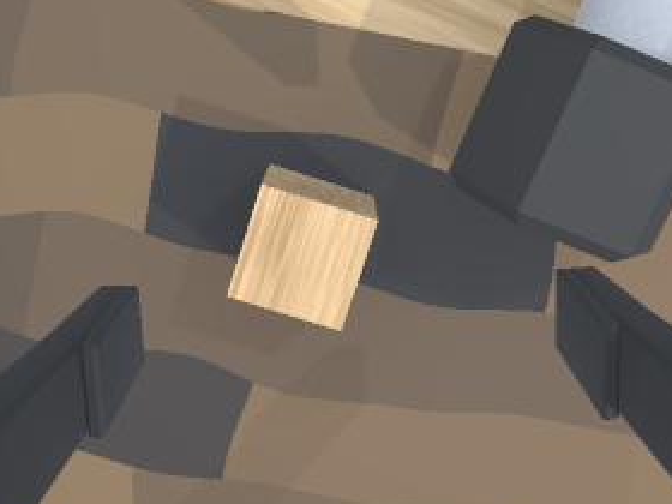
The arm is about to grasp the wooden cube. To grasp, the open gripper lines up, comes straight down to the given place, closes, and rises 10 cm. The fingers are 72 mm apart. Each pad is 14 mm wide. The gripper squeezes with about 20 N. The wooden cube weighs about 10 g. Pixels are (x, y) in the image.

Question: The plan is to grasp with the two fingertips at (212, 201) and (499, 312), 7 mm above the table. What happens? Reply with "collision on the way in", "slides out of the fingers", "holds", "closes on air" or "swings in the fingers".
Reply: holds
